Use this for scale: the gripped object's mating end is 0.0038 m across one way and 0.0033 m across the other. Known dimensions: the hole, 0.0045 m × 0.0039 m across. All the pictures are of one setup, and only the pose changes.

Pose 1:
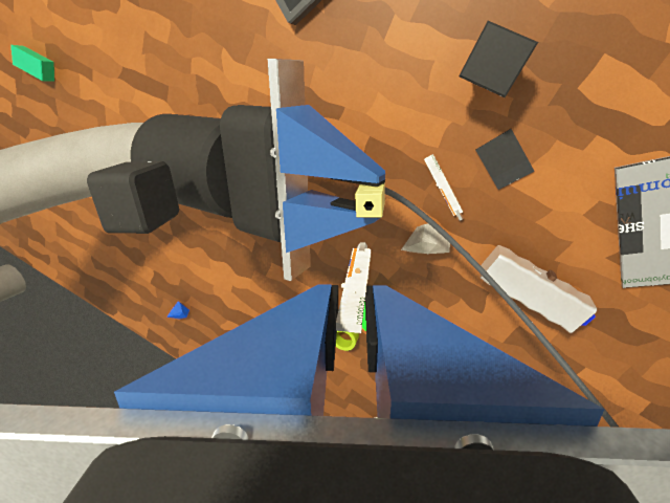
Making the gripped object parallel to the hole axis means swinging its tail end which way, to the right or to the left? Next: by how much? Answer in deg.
Left, 2.2°
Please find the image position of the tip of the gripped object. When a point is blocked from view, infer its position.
(362, 246)
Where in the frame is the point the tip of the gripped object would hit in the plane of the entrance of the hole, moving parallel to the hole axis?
(369, 222)
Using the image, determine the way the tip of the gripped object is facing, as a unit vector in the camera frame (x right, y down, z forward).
[0.14, -0.42, 0.90]

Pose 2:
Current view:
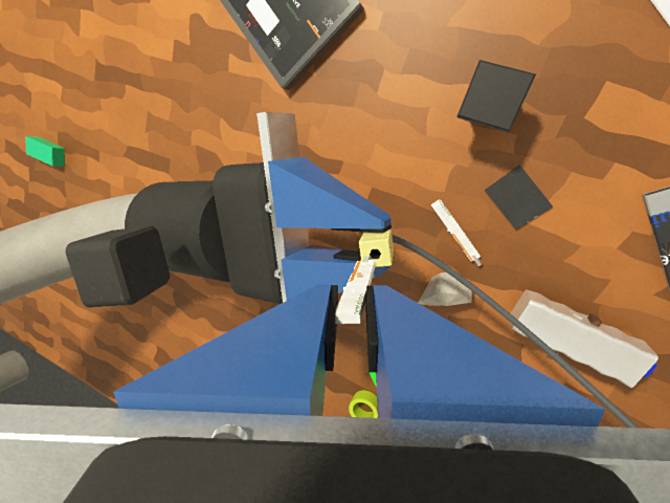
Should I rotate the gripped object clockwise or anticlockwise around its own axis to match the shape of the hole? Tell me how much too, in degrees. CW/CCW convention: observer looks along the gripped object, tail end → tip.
Anticlockwise, 1.1°
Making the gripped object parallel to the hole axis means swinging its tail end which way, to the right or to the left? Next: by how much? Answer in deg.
0.0°
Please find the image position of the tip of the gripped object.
(367, 259)
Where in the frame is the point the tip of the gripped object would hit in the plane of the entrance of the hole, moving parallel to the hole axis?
(367, 258)
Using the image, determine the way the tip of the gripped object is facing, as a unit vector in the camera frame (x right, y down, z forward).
[0.19, -0.27, 0.94]

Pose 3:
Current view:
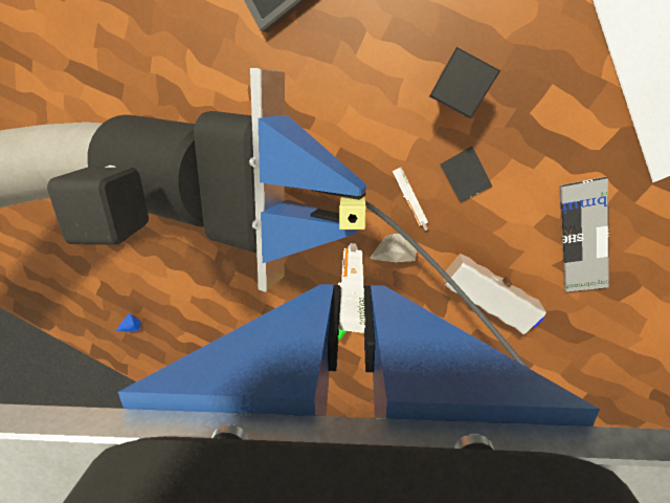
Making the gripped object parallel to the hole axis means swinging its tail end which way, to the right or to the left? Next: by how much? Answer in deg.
0.0°
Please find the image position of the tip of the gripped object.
(352, 247)
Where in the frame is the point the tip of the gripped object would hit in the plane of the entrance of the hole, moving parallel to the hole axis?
(353, 224)
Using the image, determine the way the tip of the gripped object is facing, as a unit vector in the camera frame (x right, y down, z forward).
[0.05, -0.41, 0.91]

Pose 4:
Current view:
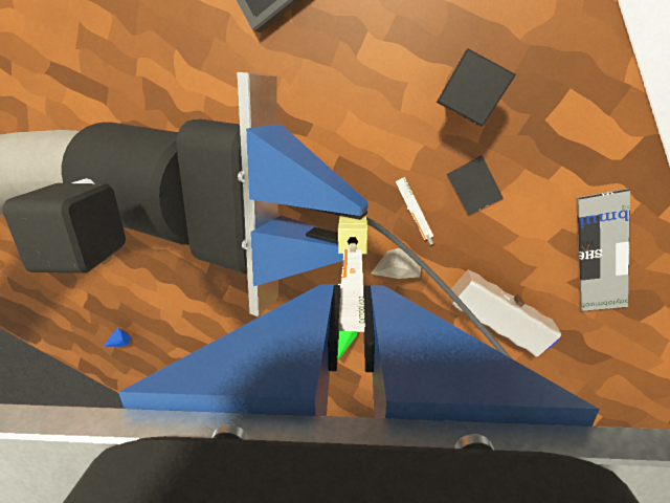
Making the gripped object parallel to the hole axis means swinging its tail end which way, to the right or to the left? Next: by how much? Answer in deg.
0.0°
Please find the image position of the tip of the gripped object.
(352, 247)
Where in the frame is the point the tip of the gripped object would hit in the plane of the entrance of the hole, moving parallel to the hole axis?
(352, 241)
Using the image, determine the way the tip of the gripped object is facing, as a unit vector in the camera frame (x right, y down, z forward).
[0.05, -0.41, 0.91]
